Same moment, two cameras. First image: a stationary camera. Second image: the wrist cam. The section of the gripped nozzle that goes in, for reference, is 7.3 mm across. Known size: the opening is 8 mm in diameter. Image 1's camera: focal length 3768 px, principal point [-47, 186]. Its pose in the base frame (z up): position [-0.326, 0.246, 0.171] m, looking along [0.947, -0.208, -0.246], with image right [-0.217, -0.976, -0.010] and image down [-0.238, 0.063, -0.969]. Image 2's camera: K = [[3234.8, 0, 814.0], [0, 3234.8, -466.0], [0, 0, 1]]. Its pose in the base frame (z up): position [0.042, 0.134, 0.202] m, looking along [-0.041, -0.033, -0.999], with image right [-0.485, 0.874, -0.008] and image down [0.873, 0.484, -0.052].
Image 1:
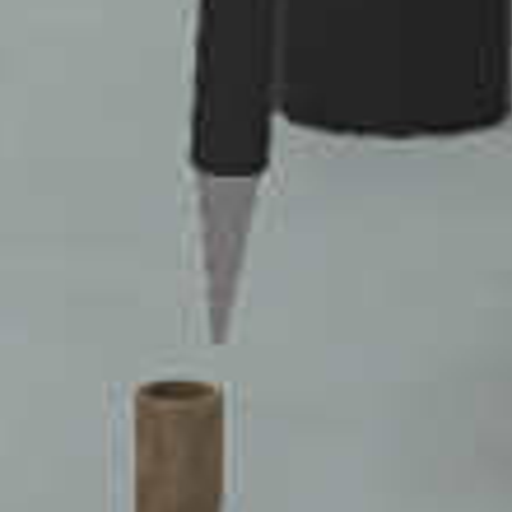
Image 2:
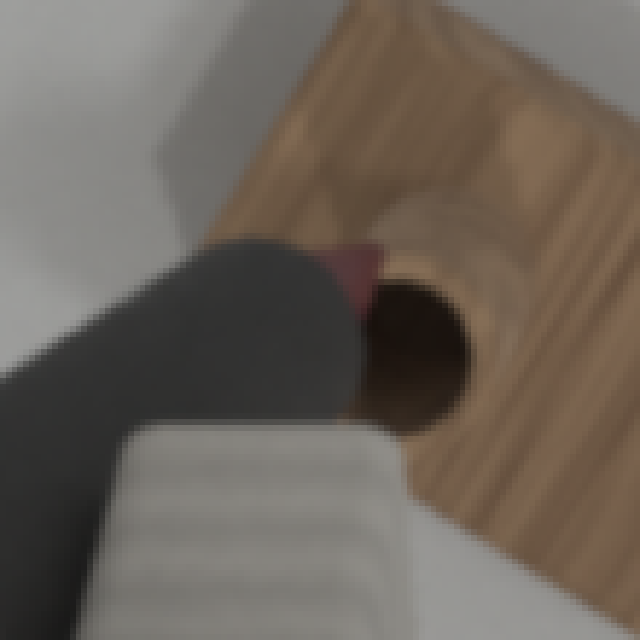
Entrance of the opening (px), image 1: [178, 391]
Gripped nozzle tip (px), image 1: [218, 341]
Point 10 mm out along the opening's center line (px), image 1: [179, 309]
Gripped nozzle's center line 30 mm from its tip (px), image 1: [234, 85]
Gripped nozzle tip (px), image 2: [372, 256]
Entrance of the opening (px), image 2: [394, 358]
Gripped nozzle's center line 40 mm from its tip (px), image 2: [106, 463]
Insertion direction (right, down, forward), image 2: [0.01, 0.05, 1.00]
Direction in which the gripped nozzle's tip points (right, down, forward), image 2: [0.10, 0.04, 0.99]
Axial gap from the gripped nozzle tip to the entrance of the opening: 7 mm
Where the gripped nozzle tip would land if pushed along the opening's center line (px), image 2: [393, 231]
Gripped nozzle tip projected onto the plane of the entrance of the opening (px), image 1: [217, 402]
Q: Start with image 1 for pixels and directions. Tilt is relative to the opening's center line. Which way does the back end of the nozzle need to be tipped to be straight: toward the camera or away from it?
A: The back end needs to be tipped toward the camera.
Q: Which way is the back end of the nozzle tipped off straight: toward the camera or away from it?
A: The back end is tipped away from the camera.
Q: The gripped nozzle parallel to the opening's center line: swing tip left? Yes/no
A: No
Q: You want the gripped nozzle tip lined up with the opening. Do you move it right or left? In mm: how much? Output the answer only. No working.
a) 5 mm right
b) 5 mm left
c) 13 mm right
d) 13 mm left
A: b
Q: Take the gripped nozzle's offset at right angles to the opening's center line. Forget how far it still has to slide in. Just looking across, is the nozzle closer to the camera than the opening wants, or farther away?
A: closer
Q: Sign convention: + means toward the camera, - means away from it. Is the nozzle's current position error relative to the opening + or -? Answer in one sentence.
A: The error is +.
